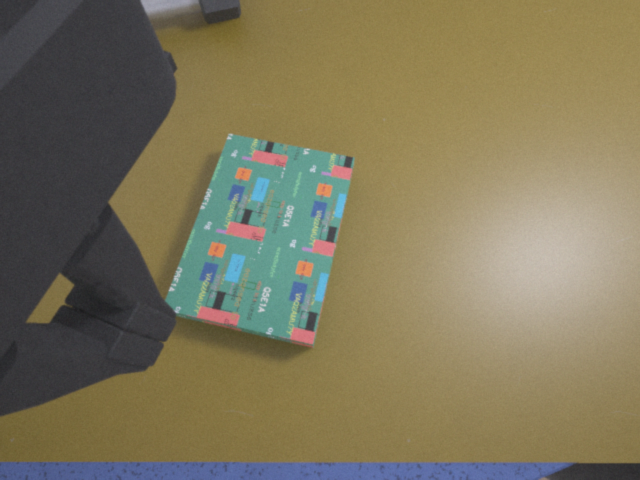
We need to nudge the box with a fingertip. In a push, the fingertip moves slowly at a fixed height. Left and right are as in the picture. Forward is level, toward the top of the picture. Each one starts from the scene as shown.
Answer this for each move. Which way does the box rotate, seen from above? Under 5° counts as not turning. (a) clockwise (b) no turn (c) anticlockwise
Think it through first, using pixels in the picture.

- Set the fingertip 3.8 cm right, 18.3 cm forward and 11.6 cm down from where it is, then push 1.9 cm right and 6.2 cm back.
Center of mass: [268, 233]
Path: [287, 126] to [309, 192]
Looking along the push, its line passes 3.9 cm left of the center of mass.
Pushing on the left turns it clockwise.
Answer: a

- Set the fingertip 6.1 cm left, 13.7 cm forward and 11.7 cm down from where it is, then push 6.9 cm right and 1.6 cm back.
Center of mass: [268, 233]
Path: [159, 175] to [246, 192]
Looking along the push, its line passes 2.7 cm left of the center of mass.
Pushing on the left turns it clockwise.
Answer: a

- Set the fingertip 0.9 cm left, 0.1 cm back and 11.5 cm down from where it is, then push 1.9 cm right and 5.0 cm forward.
Center of mass: [268, 233]
Path: [205, 360] to [241, 285]
The line of the push goes through the center of mass.
That leaves almost no lever to turn it.
Answer: b
